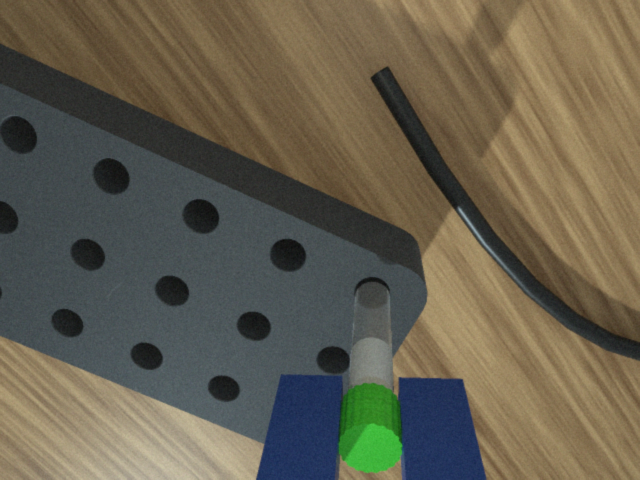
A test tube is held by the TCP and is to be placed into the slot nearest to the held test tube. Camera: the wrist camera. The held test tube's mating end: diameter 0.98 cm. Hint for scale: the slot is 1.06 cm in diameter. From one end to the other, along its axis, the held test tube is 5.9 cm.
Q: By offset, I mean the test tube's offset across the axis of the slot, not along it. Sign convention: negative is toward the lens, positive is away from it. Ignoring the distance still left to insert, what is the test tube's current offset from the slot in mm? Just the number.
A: -2.7

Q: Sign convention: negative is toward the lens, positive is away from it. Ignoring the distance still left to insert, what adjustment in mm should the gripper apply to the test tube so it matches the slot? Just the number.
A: 2.7

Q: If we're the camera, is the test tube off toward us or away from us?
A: toward us
